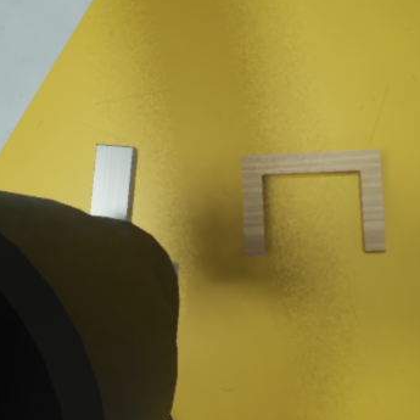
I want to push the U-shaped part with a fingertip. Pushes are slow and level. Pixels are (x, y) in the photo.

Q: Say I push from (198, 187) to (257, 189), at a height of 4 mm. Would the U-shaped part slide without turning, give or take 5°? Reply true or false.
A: true
